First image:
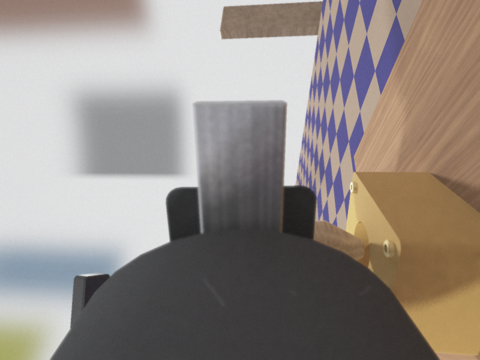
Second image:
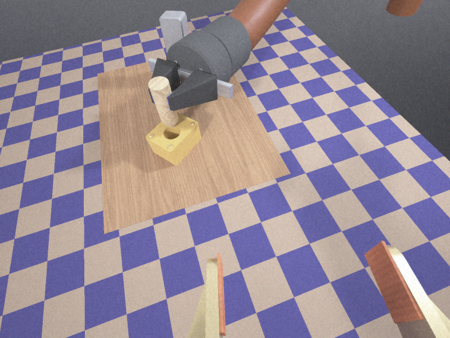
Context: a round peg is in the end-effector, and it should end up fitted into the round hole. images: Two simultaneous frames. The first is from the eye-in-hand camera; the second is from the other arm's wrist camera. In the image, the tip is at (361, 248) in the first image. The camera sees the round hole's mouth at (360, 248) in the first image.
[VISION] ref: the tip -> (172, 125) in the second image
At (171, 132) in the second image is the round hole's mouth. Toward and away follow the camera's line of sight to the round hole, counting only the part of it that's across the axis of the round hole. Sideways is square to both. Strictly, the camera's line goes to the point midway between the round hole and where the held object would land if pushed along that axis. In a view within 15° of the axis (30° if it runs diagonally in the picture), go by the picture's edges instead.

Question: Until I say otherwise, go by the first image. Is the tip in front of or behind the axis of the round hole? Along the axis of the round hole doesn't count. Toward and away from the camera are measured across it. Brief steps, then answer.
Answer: The first image: tip at (361, 248), round hole at (360, 248)
The second image: tip at (172, 125), round hole at (171, 132)
Let g be the gap along the axis, d the offset away from the first image's camera, and s the offset downward in the first image
s ≈ -0.2 mm
In the first image it looks -0.3 mm out along the axis: 0.96 g + 0.27 d = -0.3
In the second image it looks 7.5 mm out along the axis: 0.69 g - 0.68 d - 0.26 s = 7.5
Solving: g = 2.2 mm, d = -8.8 mm
Answer: in front
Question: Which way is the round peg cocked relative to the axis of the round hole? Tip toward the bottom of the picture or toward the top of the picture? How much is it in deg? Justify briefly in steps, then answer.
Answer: Tip at (361, 248)
10 mm back along its center line: (332, 248)
If it were straight, that would be at (332, 247)
The difference has a component of 1.2 px toward the bottom of the picture
At about 2.9 px/mm, that's 1.2 / 2.9 = 0.4 mm
Its tail end leans asin(0.4 / 10) = 2° that way, so its tip points toward the top of the picture
Answer: up, 2 degrees
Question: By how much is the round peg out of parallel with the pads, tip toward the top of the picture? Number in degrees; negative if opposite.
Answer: 4
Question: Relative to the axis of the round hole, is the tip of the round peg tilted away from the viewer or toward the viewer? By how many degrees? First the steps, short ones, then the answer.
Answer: If it were straight, the round peg would be seen about 74° from end-on
It's seen about 76° from end-on
Its tail end leans 76 - 74 = 2° away from the viewer, so its tip points toward the viewer
Answer: toward, 2 degrees
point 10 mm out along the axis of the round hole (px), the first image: (333, 247)
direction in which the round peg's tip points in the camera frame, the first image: [0.99, -0.04, -0.12]
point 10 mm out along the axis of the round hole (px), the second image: (169, 126)
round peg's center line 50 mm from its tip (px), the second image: (161, 92)
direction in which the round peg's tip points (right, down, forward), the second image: [0.01, 0.50, 0.87]
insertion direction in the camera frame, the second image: [0.05, 0.52, 0.85]
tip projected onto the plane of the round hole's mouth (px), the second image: (172, 127)
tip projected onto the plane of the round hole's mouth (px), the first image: (368, 248)
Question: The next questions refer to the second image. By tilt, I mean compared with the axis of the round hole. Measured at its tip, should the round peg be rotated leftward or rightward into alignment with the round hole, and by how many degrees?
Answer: Rightward, 2°
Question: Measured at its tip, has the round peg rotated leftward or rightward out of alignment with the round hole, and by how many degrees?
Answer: Leftward, 2°
